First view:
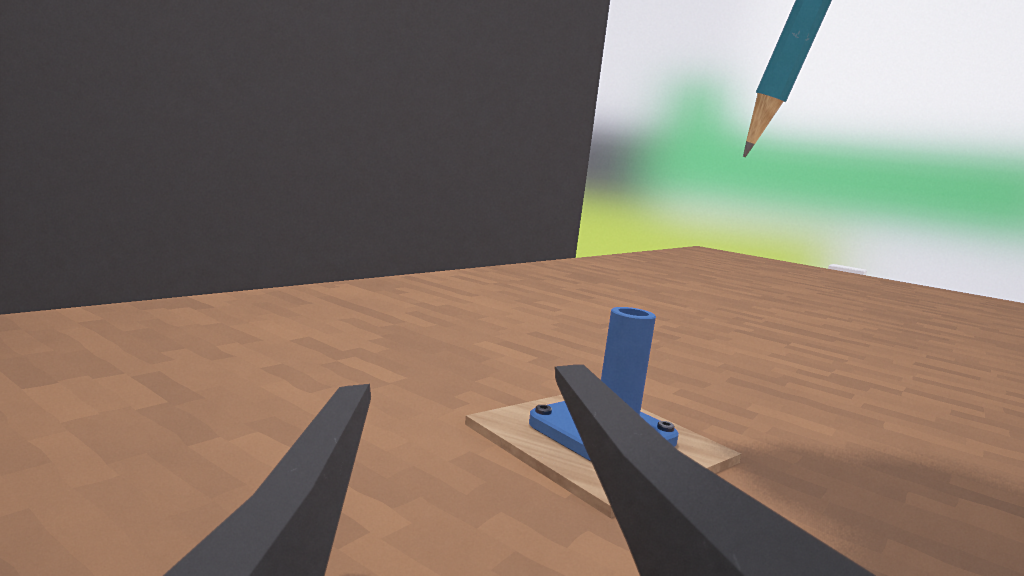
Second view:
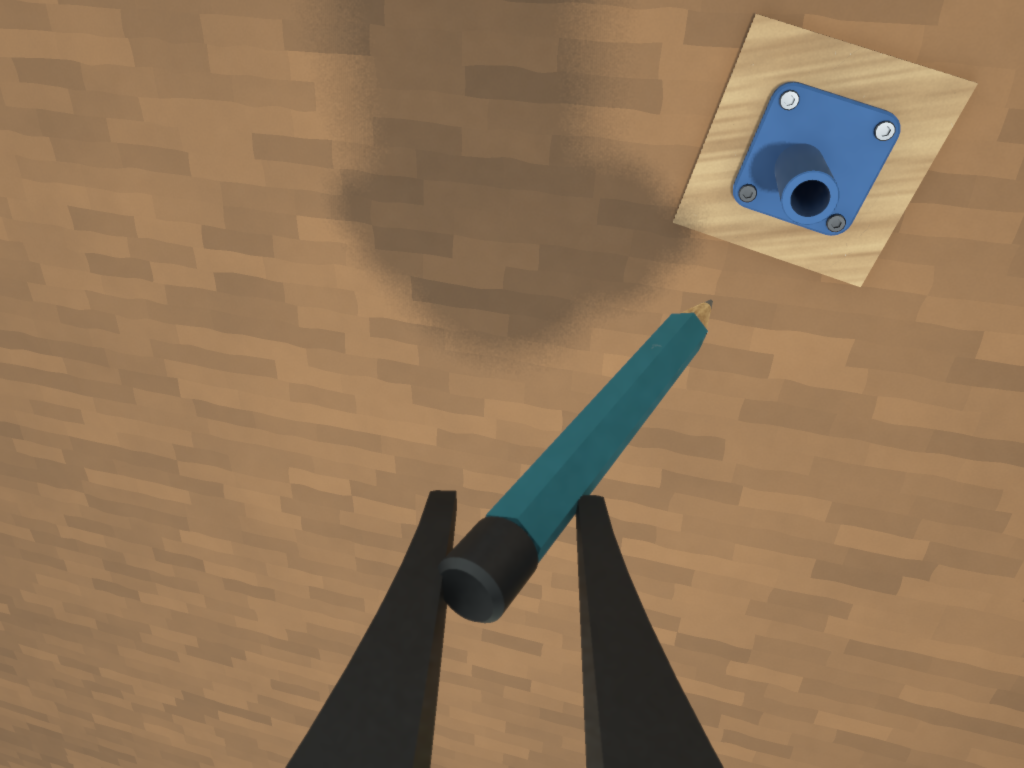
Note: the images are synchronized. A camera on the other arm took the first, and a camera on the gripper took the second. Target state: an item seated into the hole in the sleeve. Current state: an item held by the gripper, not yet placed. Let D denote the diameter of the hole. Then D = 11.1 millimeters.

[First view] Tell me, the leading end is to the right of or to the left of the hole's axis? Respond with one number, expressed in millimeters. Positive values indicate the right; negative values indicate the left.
28.2
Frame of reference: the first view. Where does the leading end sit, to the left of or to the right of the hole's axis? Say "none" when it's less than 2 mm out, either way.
right
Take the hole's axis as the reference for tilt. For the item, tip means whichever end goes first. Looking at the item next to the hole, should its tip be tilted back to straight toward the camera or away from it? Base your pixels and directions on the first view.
Its tip should be tilted back toward the camera.
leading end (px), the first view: [744, 157]
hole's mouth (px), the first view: [633, 312]
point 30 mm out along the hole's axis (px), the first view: [646, 230]
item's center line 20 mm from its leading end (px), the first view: [770, 98]
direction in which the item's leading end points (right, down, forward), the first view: [-0.31, 0.89, 0.33]
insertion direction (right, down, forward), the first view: [-0.11, 0.97, 0.19]
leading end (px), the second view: [710, 301]
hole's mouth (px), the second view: [810, 198]
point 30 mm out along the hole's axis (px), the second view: [820, 227]
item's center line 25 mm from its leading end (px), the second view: [679, 339]
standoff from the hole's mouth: 58.6 mm
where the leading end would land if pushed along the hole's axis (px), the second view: [715, 232]
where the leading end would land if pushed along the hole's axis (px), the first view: [713, 323]
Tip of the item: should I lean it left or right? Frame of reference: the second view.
Left.
